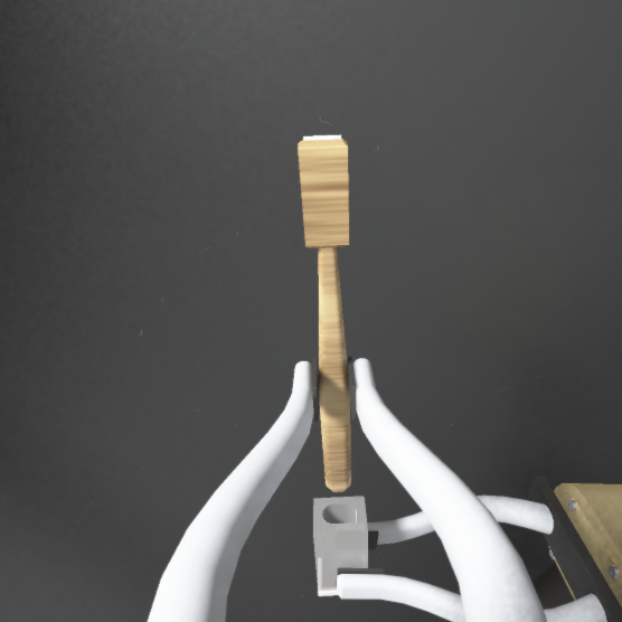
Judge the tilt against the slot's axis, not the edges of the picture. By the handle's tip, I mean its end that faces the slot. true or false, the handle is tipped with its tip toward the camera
false
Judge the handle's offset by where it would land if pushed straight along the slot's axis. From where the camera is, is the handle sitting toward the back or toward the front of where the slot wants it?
back
